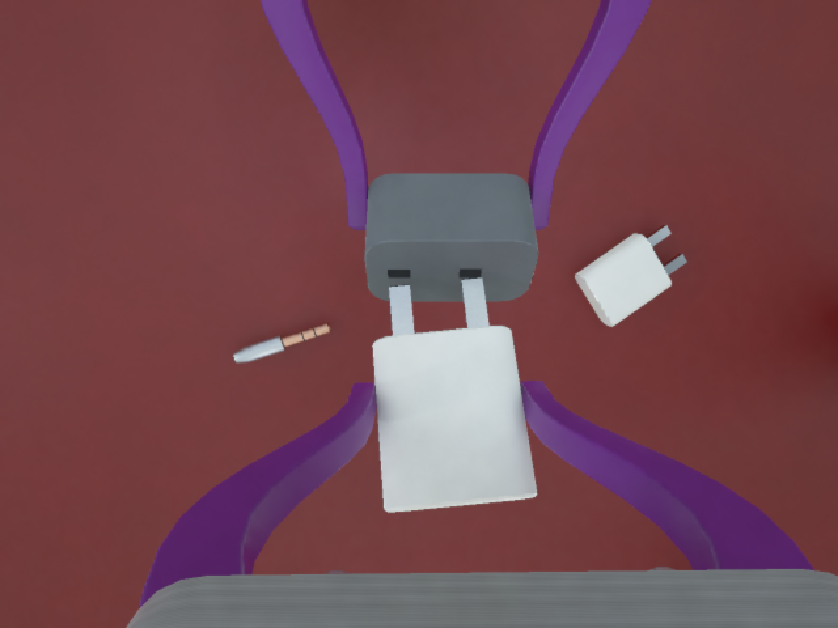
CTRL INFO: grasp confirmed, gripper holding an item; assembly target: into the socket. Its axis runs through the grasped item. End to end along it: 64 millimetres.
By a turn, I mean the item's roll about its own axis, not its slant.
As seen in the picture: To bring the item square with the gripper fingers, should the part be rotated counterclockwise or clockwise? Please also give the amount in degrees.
Clockwise, 2°
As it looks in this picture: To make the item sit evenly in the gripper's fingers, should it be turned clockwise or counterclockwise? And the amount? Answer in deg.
Clockwise, 2°
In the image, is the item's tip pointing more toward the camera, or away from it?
Away
